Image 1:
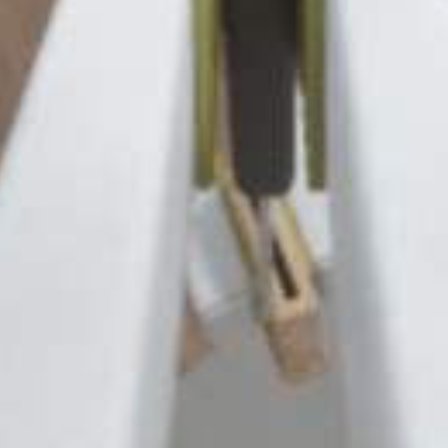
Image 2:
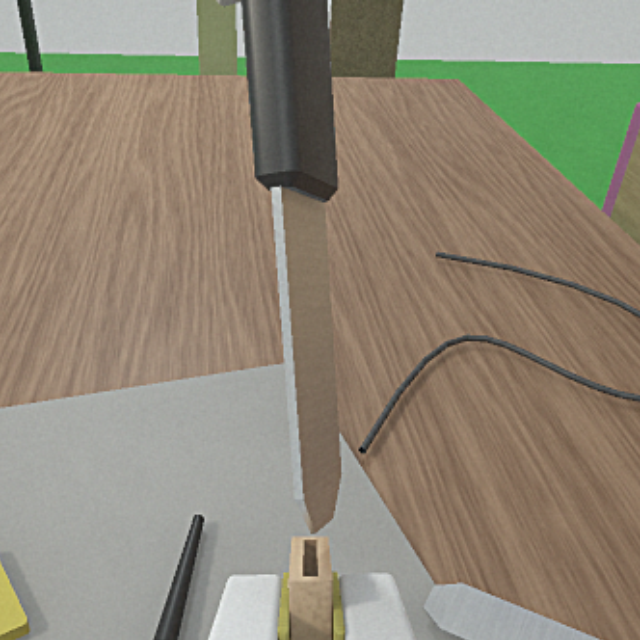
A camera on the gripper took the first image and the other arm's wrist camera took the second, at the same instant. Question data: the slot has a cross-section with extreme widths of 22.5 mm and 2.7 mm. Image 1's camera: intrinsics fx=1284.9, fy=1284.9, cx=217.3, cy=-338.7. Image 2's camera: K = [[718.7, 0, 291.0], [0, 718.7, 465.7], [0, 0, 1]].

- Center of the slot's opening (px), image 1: [269, 235]
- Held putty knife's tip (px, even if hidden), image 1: [267, 266]
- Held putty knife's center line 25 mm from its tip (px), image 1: [266, 212]
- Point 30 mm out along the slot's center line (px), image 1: [259, 175]
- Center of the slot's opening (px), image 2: [310, 556]
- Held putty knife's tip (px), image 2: [322, 525]
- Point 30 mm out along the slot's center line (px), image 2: [308, 394]
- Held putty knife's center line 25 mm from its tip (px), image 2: [313, 396]
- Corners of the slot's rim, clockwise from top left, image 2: [303, 539], [316, 539], [318, 576], [302, 576]
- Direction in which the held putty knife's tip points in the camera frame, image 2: [0.07, 0.98, 0.19]
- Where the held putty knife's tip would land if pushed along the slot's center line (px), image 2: [322, 547]
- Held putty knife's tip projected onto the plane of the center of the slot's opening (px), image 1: [268, 273]

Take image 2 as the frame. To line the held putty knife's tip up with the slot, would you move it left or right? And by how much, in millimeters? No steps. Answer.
2.4 mm left

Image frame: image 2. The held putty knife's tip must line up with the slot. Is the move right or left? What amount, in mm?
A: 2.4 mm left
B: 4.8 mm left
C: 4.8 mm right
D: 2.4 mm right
A

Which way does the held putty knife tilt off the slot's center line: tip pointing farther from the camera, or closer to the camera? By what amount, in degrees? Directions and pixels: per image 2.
1.1 deg farther

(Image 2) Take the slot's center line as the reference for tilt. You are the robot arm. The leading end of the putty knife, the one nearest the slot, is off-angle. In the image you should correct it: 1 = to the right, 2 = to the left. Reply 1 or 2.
2

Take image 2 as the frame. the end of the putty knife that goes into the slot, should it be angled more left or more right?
left

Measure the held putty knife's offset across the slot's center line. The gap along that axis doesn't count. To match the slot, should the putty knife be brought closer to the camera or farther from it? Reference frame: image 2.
Closer

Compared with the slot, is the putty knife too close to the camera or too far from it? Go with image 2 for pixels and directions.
Too far

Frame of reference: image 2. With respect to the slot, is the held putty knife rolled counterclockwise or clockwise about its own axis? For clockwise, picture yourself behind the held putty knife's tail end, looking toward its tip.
Clockwise

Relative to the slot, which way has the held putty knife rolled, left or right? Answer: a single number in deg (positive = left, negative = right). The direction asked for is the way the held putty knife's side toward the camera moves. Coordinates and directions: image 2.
21.0

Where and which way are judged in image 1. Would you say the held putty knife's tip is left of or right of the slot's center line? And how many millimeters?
1.3 mm left

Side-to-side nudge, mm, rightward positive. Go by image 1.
1.3 mm
